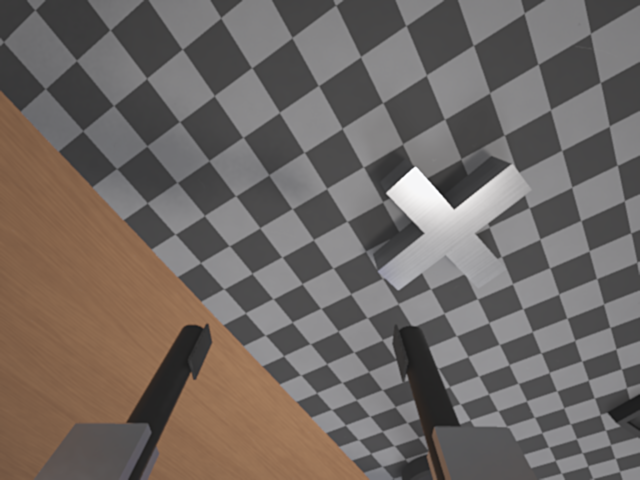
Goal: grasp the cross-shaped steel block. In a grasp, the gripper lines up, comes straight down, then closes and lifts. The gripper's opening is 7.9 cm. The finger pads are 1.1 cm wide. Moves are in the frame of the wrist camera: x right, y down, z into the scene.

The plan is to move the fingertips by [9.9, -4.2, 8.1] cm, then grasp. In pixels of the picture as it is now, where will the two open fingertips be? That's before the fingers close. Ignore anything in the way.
[393, 238] and [508, 238]

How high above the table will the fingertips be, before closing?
3.3 cm

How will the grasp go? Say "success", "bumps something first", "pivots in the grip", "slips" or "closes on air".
closes on air

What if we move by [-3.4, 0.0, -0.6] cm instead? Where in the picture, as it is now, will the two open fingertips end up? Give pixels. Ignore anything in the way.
[124, 337] and [314, 338]

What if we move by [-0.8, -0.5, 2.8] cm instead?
[214, 306] and [365, 307]

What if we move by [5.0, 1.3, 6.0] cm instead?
[324, 325] and [450, 325]

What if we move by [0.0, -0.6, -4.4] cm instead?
[158, 358] and [428, 360]
